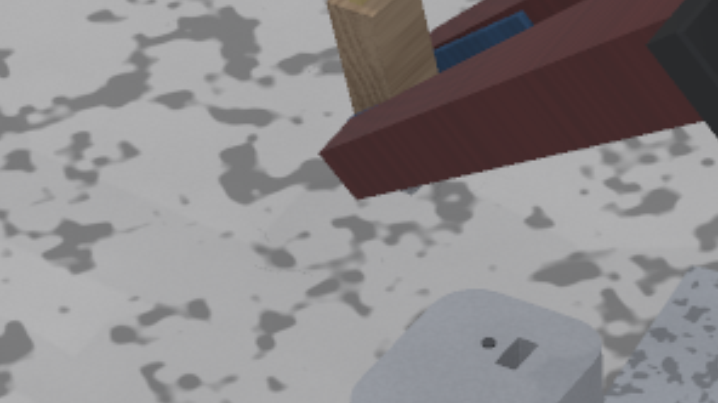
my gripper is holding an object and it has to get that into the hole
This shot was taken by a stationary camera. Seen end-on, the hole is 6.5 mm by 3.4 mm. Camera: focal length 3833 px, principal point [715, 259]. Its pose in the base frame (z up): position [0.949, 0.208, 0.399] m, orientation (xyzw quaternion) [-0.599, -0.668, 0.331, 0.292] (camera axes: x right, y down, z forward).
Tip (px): [417, 181]
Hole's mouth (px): [516, 353]
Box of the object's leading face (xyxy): [396, 166, 438, 196]
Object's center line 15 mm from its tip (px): [396, 93]
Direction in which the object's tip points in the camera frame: [0.14, 0.76, 0.64]
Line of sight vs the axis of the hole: 51°
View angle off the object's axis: 52°
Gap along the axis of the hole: 27.6 mm
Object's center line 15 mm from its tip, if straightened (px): [411, 89]
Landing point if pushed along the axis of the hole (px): [427, 341]

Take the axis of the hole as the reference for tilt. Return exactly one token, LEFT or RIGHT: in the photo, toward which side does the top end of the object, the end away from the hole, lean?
LEFT

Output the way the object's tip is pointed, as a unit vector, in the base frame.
[-0.06, 0.12, -0.99]

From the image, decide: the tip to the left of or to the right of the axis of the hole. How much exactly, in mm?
Left, 12.1 mm

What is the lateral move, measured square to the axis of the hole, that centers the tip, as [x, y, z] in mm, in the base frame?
[1.4, 12.7, 0.0]

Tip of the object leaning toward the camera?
No

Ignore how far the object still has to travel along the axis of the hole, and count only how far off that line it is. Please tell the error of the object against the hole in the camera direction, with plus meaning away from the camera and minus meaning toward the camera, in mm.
+3.9 mm

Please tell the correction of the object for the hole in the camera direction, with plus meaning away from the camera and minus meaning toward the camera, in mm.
-3.9 mm

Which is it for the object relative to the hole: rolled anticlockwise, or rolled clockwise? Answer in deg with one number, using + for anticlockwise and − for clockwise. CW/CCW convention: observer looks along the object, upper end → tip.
-6

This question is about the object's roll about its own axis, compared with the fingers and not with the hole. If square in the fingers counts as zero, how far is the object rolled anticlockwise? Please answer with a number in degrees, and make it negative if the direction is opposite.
-5
